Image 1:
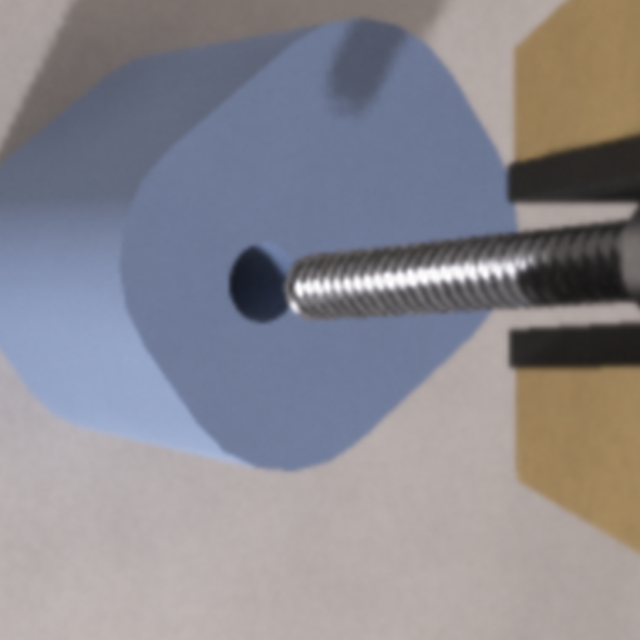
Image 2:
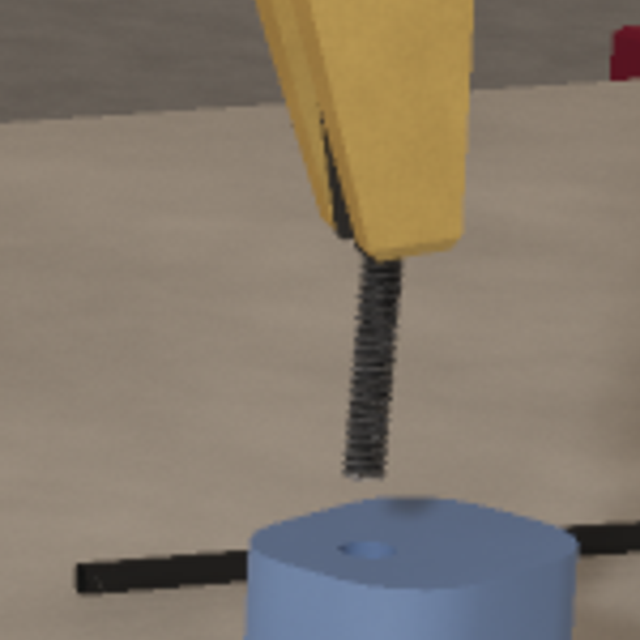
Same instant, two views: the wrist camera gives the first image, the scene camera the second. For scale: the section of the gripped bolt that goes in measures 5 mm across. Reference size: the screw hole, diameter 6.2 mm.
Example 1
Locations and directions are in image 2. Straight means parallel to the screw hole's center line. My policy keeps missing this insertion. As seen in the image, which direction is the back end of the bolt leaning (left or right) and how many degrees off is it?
Right, 1.8 degrees
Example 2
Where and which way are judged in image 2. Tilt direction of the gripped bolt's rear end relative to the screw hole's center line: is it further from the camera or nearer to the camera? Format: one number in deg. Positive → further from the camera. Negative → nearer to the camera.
5.2
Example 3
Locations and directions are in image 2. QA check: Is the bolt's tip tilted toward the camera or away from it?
The tip is tilted 5.2° toward the camera.
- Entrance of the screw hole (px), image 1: (263, 283)
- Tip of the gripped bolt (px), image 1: (310, 287)
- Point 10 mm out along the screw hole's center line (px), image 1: (336, 287)
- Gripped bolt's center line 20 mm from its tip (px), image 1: (500, 271)
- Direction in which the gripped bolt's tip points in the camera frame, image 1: [-0.40, -0.01, 0.92]
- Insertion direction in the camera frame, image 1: [-0.35, -0.09, 0.93]
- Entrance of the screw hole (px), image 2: (368, 549)
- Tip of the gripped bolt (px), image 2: (363, 476)
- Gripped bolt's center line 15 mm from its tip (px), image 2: (375, 339)
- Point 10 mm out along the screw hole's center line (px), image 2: (373, 460)
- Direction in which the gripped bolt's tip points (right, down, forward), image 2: [-0.08, 0.99, 0.15]
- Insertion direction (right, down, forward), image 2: [-0.05, 0.97, 0.23]
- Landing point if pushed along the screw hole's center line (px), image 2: (359, 550)
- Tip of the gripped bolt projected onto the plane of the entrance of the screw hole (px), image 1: (251, 284)
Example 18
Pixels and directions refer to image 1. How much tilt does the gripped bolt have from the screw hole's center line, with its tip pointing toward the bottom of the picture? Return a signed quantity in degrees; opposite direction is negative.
4.8
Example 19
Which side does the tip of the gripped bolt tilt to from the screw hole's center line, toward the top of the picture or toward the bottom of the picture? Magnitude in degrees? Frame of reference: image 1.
4.8° down
